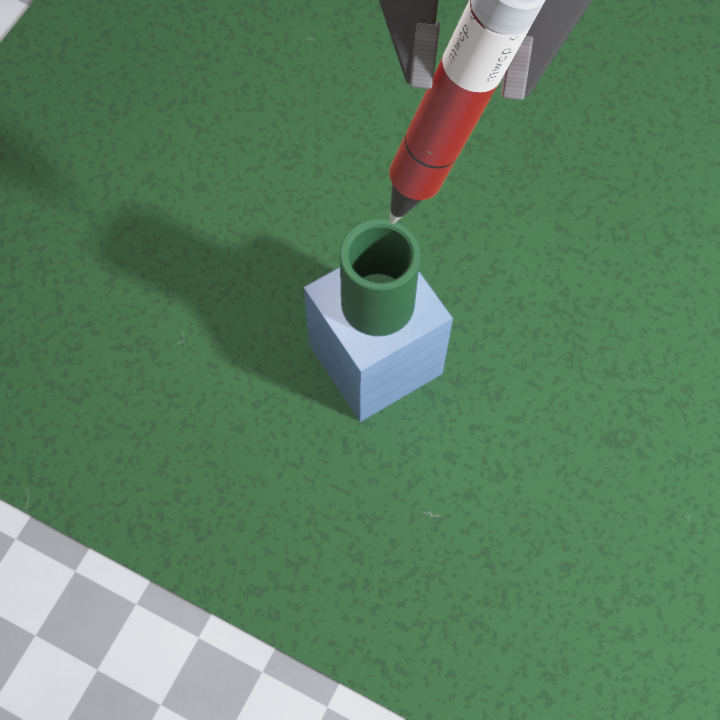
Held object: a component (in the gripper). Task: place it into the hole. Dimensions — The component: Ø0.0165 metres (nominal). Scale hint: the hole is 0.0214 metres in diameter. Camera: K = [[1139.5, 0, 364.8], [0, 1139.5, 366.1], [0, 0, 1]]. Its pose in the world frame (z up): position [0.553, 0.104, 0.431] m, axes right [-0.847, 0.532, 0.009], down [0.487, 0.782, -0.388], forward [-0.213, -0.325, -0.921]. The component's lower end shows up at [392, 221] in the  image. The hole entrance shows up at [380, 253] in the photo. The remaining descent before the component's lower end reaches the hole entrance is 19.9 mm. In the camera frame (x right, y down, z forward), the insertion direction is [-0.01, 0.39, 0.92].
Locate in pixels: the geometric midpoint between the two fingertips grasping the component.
[466, 90]
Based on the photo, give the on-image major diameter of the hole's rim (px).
63 px
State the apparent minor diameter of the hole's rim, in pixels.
55 px
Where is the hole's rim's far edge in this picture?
[381, 226]
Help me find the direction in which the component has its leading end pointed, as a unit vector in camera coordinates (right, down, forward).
[-0.25, 0.41, 0.87]
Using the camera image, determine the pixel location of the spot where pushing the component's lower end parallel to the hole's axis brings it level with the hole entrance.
[390, 251]
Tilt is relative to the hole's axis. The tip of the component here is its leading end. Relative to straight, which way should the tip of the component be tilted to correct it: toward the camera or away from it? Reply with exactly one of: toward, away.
away
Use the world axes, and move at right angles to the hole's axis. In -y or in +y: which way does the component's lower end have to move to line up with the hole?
-y
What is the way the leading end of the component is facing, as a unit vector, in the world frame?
[0.23, -0.09, -0.97]
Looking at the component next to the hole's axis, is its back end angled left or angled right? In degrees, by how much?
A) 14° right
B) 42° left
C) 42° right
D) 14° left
A
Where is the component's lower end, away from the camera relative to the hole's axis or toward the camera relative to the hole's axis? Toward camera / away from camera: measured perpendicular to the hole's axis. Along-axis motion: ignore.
away
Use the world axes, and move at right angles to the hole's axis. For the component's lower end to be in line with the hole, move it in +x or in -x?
+x
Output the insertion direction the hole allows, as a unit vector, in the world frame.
[0.00, 0.00, -1.00]
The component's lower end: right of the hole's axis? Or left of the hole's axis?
right
